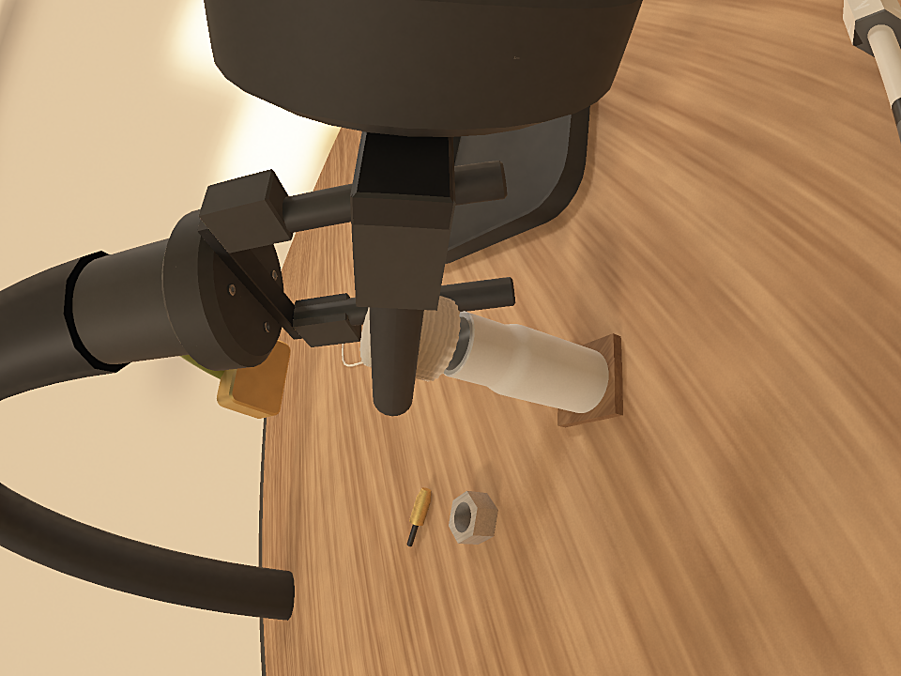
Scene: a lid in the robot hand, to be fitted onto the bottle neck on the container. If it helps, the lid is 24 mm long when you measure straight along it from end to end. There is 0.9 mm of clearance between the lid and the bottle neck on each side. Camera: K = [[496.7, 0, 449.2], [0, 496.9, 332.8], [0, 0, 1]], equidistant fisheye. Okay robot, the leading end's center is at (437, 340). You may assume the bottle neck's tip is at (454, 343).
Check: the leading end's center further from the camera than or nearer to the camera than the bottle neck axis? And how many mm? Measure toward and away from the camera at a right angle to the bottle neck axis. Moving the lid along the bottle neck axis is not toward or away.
further, 0.7 mm
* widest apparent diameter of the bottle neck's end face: 65 px
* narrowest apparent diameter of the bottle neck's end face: 30 px
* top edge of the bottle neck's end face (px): (463, 312)
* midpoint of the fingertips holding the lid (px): (394, 344)
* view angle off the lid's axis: 65°
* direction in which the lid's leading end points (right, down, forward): [0.86, 0.26, 0.45]
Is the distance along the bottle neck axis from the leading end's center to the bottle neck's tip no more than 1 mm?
no
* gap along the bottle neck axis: 6.8 mm
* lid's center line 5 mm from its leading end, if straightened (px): (425, 336)
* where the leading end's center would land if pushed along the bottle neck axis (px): (453, 344)
